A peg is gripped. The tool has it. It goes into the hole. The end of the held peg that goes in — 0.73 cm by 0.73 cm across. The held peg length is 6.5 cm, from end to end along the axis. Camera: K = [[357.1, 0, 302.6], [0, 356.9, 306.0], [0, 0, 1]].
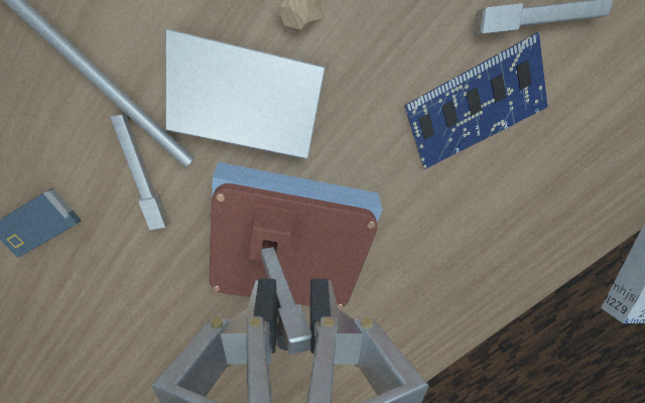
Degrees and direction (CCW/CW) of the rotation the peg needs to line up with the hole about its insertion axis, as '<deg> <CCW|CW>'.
11 CW

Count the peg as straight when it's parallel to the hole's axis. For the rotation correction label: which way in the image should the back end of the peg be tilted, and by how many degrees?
Left, 17°

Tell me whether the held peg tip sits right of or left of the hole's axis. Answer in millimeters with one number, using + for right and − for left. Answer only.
-1
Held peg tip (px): (267, 253)
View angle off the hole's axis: 35°
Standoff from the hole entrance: 5 mm
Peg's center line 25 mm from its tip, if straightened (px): (264, 283)
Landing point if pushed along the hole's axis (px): (268, 247)
